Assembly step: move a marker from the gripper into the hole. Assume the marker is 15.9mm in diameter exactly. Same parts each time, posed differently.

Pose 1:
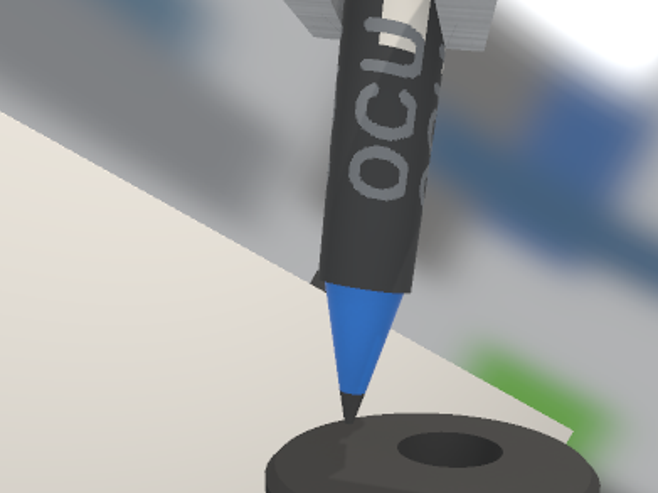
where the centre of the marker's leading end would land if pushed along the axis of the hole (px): (348, 439)
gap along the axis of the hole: 3.2 mm

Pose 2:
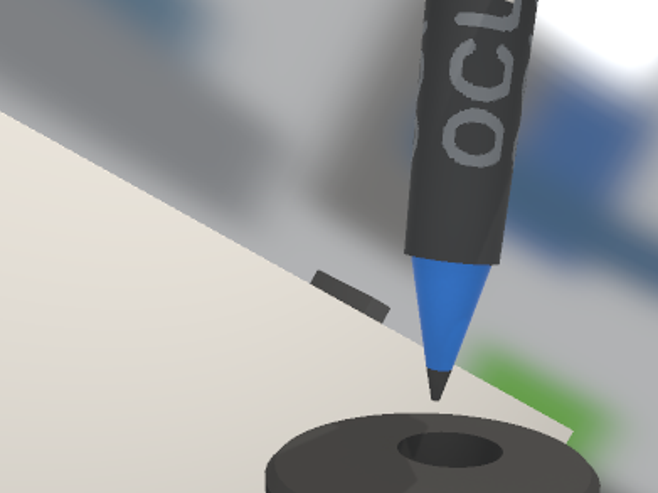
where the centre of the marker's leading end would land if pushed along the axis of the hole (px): (433, 442)
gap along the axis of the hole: 8.3 mm

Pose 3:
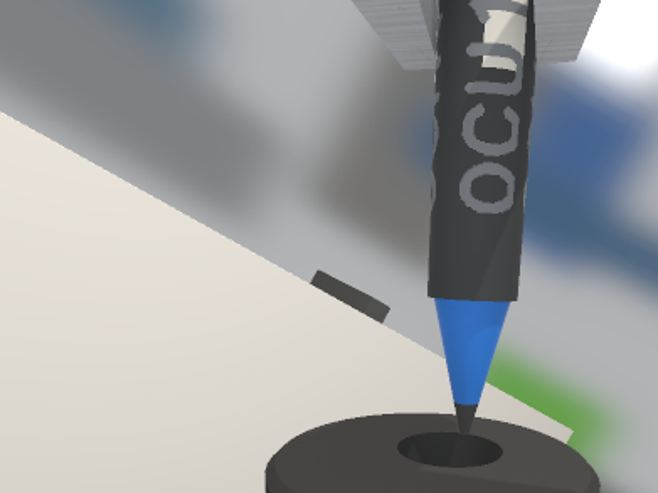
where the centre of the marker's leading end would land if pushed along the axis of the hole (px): (463, 441)
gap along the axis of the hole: 1.5 mm

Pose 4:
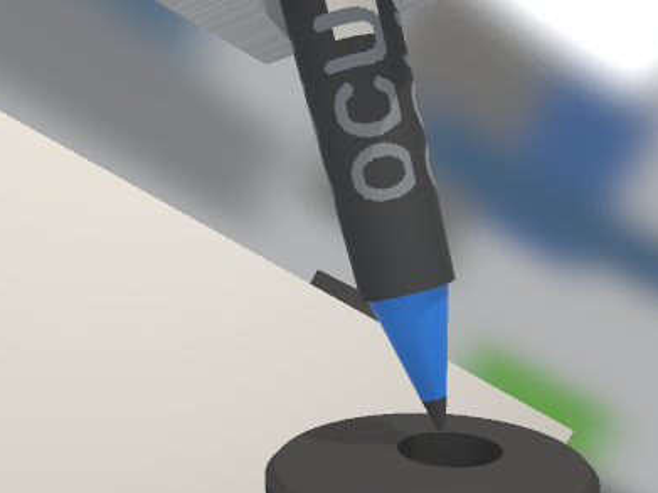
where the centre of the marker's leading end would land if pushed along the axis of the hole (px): (440, 448)
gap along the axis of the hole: 3.8 mm
